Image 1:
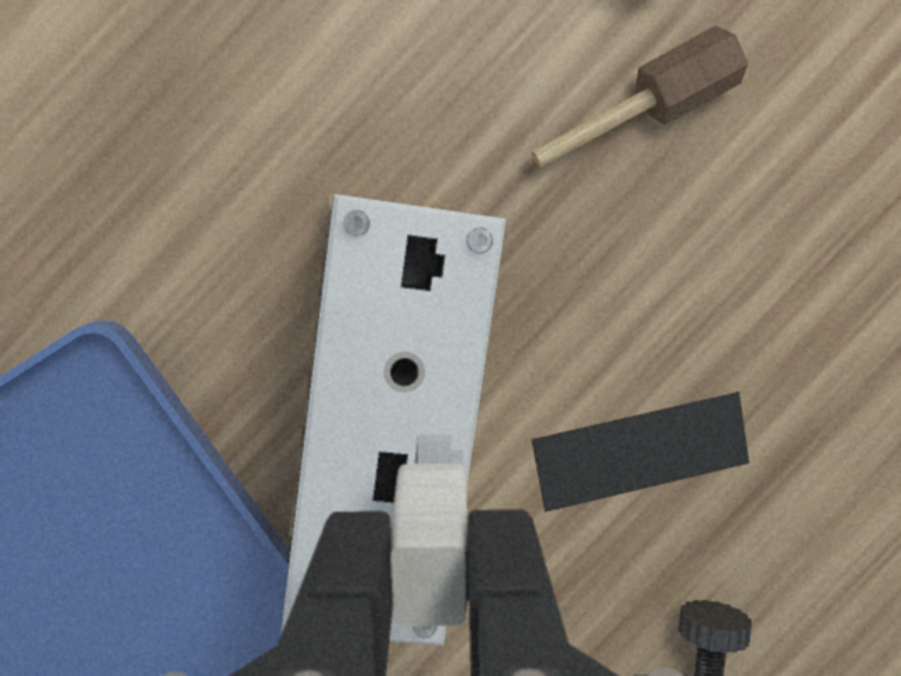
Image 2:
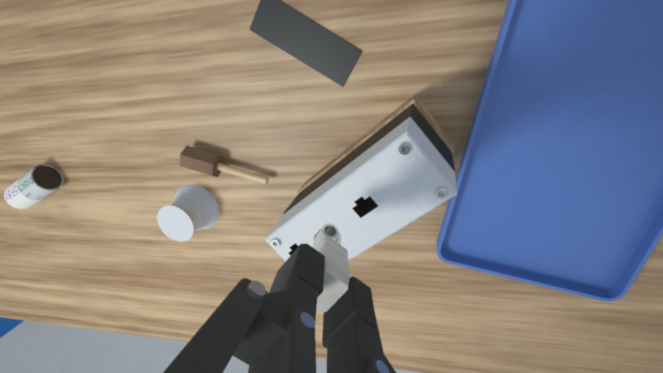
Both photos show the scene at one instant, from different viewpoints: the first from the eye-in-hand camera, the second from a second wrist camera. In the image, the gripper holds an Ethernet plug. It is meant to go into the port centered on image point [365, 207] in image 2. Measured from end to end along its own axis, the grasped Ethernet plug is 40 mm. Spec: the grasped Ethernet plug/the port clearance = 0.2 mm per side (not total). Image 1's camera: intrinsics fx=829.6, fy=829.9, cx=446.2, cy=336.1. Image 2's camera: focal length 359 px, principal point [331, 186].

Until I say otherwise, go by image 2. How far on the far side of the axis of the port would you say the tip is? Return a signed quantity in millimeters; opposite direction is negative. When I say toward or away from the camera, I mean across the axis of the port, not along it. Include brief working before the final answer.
Image 2: tip at [327, 238], port at [365, 207]
Image 1: tip at [435, 460], port at [390, 477]
Let g be the gap along the axis, d the offset away from image 2's camera, and s the offset to the right in image 2
s ≈ -10.9 mm
In image 2 it looks 19.0 mm out along the axis: 0.47 g + 0.88 d + 0.06 s = 19.0
In image 1 it looks -1.4 mm out along the axis: 0.31 g - 0.93 d + 0.18 s = -1.4
Solving: g = 26.4 mm, d = 8.2 mm
Final answer: +8.2
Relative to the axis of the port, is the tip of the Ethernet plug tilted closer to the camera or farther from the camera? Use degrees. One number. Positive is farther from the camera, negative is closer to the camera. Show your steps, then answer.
Tip at [327, 238]
30 mm back along its center line: [325, 276]
If it were straight, that would be at [307, 279]
The difference has a component of 8.8 px closer to the camera
At about 2.06 px/mm, that's 8.8 / 2.06 = 4.3 mm
Its rear end leans asin(4.3 / 30) = 8° that way, so its tip points farther from the camera
Final answer: +8
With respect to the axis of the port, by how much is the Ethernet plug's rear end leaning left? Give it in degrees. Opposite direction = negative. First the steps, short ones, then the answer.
Tip at [327, 238]
30 mm back along its center line: [325, 276]
If it were straight, that would be at [307, 279]
The difference has a component of 15.7 px right
At about 2.66 px/mm, that's 15.7 / 2.66 = 5.9 mm
Its rear end leans asin(5.9 / 30) = 11° that way, so its tip points left
Final answer: -11
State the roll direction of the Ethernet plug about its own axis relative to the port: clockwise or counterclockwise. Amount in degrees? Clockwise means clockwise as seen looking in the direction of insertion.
10° counterclockwise
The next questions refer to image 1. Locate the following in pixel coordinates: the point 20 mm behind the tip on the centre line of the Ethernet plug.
[432, 515]
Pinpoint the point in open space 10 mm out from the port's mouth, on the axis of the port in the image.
[393, 491]
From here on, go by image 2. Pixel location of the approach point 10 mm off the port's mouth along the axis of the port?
[361, 216]
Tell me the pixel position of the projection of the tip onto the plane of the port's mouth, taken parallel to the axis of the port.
[340, 211]
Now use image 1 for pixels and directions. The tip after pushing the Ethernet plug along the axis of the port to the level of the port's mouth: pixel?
[421, 427]
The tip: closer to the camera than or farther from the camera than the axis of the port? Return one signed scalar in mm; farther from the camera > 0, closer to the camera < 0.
-9.2
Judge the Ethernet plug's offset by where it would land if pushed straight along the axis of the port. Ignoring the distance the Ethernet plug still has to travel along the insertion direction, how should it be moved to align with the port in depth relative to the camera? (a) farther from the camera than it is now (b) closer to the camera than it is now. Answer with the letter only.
a
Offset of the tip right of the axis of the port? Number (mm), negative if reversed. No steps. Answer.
+10.0
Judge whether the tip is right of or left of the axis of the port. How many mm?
10.0 mm right
